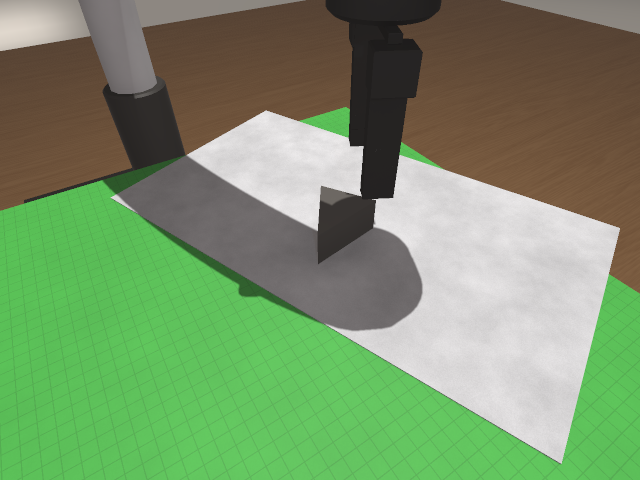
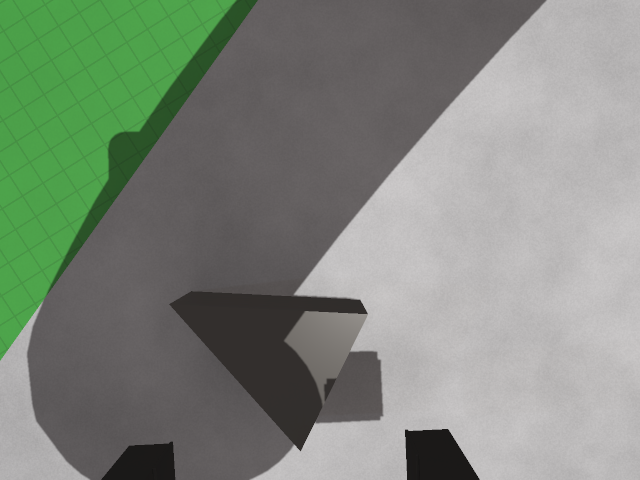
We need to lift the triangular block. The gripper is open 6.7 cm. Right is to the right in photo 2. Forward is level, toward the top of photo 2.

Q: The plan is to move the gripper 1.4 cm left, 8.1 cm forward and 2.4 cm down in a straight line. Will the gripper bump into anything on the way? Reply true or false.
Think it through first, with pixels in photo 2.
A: Path of the gripper's tip: (291, 475) to (252, 198)
Height above the table: 7.1 cm to 4.7 cm
Nothing is in the way.
Answer: false
